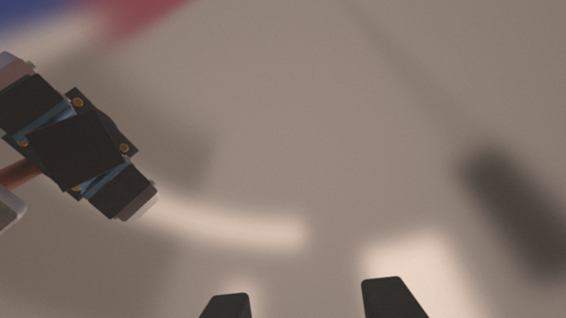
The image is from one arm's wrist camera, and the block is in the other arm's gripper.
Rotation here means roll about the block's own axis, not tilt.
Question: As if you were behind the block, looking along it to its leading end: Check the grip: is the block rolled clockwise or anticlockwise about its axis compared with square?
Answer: anticlockwise
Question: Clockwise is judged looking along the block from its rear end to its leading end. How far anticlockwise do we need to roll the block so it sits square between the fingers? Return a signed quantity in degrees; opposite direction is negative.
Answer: -15.3
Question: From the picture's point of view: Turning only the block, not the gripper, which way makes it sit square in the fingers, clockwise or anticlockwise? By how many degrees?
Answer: 15.3° anticlockwise
